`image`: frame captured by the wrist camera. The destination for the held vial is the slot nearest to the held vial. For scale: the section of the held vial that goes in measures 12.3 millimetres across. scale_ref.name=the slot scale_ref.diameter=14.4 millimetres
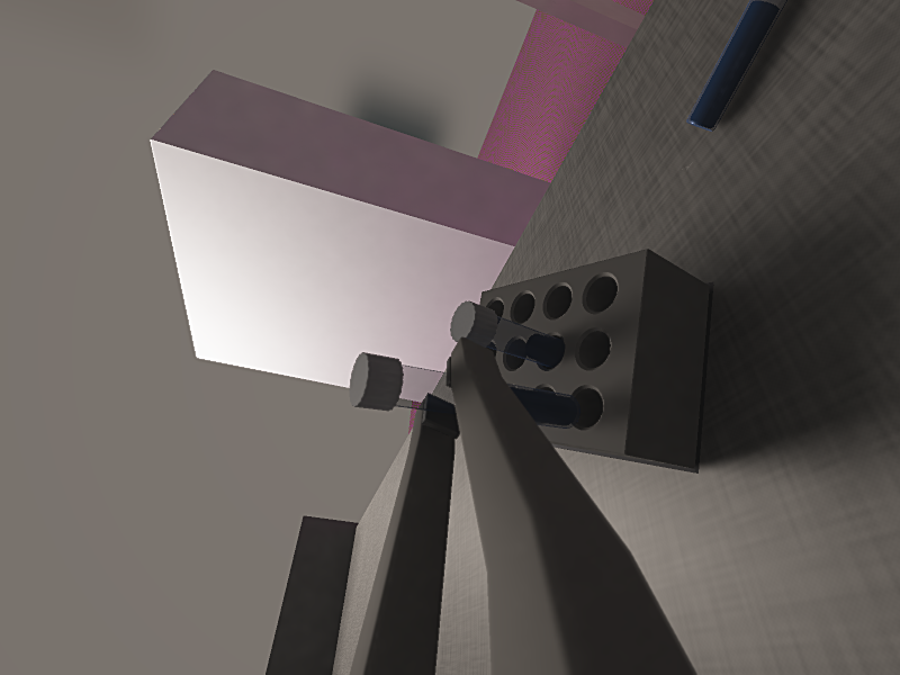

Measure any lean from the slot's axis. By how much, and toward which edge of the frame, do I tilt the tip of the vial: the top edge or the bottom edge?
4.1° toward the bottom edge
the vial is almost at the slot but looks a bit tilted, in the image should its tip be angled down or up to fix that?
its tip should be angled down.
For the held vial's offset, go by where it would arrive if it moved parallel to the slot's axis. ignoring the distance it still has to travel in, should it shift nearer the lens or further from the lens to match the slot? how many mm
nearer the lens, 3.7 mm
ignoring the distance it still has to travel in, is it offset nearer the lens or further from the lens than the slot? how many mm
further from the lens, 3.7 mm
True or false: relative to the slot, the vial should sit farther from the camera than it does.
False
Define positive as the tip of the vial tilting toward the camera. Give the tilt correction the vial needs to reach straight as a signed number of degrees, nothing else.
-2.8
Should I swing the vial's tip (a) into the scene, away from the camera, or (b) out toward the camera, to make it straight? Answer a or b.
a
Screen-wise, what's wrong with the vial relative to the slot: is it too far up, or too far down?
It's too far down on the screen.
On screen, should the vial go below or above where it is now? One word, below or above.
above
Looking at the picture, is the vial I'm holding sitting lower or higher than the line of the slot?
lower
